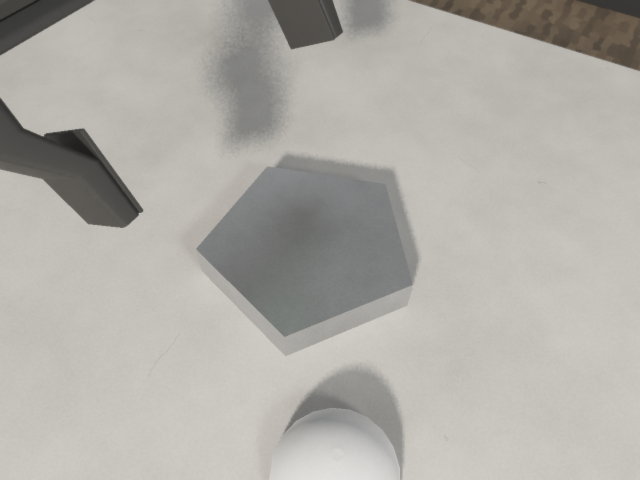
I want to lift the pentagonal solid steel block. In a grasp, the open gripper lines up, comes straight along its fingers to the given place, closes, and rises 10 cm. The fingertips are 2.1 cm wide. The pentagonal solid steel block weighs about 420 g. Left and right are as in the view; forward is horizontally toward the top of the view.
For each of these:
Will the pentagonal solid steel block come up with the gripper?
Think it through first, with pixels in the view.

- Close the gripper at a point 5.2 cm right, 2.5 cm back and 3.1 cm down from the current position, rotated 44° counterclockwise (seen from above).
Open fingertips: [355, 147] and [434, 370]
Their height above the table: 2.8 cm
Way in: clear.
Between the pads: nothing. They close 1.0 cm short of it.
Answer: No
